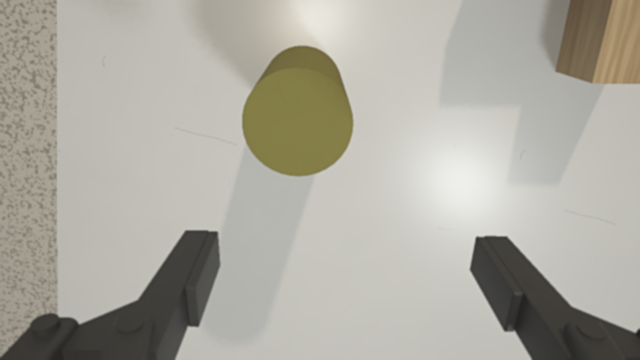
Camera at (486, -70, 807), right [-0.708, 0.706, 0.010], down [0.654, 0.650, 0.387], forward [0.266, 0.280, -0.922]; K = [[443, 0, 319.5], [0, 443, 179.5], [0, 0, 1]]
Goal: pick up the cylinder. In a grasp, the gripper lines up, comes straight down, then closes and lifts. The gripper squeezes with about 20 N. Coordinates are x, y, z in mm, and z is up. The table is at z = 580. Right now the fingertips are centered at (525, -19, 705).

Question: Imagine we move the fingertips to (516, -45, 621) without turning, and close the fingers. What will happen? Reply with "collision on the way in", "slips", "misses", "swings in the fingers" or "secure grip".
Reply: secure grip

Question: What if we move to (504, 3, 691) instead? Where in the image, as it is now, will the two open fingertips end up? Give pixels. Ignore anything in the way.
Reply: (329, 225) and (555, 230)

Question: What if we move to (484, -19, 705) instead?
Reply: (328, 144) and (604, 151)

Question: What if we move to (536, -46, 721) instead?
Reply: (79, 245) and (383, 250)
